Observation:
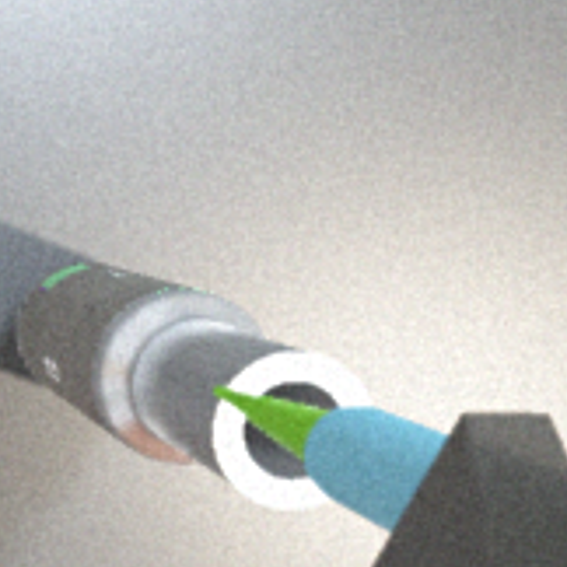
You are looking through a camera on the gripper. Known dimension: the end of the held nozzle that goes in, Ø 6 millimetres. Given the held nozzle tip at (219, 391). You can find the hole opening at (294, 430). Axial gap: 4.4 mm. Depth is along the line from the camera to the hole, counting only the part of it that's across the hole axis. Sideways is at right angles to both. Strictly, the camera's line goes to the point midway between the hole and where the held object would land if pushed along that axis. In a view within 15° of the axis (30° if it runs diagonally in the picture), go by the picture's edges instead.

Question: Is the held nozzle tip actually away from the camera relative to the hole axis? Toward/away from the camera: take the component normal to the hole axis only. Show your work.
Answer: Tip at (219, 391), hole at (294, 430)
Gap along the axis ≈ 4.4 mm
Pushed straight in, it lands at (206, 385)
Its miss has a component of 98.6 px toward the camera
Scale that way ≈ 8.89 px/mm
Offset = 98.6 / 8.89 = 11.1 mm
Final answer: No
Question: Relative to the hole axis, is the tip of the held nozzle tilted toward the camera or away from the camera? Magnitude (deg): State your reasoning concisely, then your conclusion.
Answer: If it were straight, the held nozzle would be seen about 19° from end-on
It's seen about 20° from end-on
Its tail end leans 20 - 19 = 1° away from the camera, so its tip points toward the camera
Final answer: Toward, 1°
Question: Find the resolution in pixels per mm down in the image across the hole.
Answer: 9.0
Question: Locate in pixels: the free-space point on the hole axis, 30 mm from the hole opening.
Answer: (415, 489)
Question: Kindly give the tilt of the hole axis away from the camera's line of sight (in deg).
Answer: 22°
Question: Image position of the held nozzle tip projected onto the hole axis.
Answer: (309, 438)
